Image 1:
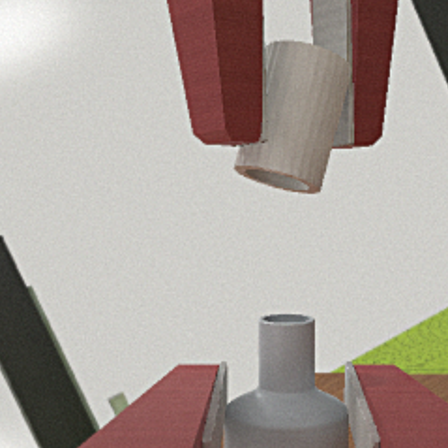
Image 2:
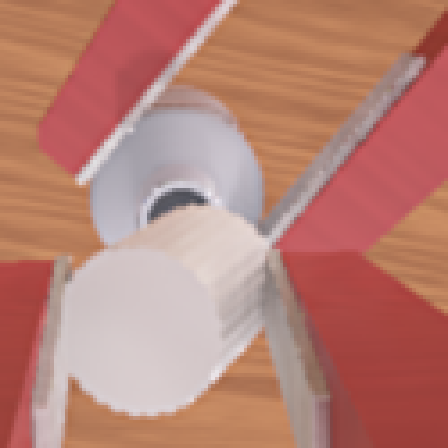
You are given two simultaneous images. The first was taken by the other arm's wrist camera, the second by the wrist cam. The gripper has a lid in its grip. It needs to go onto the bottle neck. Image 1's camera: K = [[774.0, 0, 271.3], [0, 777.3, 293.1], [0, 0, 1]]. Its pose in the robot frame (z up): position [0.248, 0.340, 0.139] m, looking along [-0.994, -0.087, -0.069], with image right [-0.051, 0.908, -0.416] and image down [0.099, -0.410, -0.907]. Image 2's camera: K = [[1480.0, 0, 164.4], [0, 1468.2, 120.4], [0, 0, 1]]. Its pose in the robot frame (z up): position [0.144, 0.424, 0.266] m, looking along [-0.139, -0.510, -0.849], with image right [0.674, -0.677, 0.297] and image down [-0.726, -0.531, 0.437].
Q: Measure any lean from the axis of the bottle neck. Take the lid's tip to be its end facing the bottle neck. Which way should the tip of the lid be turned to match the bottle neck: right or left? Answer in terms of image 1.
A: Right
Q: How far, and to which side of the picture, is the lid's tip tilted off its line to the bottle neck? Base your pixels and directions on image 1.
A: 15° to the left
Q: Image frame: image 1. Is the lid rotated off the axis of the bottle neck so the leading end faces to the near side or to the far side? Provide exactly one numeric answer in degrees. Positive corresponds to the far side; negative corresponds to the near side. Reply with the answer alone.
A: -12
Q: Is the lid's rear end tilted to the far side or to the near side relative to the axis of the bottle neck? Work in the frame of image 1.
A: Far side
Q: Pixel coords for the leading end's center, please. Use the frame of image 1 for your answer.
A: (276, 180)
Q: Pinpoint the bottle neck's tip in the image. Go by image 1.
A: (286, 318)
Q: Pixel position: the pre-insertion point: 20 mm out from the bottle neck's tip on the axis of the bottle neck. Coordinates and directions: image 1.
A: (287, 204)
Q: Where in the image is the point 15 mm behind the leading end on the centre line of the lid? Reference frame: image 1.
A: (299, 96)
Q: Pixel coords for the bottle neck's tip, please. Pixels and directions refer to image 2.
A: (181, 222)
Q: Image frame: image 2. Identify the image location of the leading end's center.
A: (204, 278)
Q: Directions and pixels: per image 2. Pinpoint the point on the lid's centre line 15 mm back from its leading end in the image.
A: (160, 314)
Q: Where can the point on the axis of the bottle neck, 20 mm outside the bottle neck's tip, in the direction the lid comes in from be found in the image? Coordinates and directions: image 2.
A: (187, 261)
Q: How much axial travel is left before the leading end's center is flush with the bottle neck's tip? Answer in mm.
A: 24.1 mm
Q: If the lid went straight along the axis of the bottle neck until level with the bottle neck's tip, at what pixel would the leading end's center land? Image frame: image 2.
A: (194, 229)
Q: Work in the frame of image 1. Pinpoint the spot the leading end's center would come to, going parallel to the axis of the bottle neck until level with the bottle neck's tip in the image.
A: (276, 318)
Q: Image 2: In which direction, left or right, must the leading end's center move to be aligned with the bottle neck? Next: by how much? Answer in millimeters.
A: 1.5 mm left
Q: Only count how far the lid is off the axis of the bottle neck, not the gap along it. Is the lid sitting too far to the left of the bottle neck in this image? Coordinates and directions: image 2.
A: No
